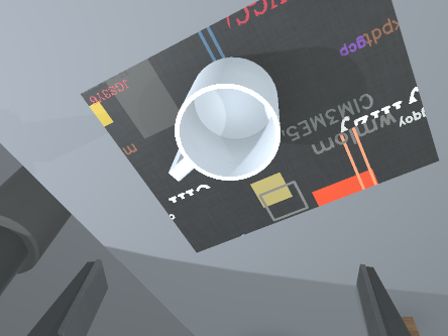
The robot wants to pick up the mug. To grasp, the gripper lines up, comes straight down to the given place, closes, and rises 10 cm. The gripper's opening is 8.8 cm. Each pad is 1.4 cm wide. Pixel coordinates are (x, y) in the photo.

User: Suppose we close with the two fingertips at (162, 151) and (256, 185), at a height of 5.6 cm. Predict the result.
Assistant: It's held firmly, and lifts cleanly.
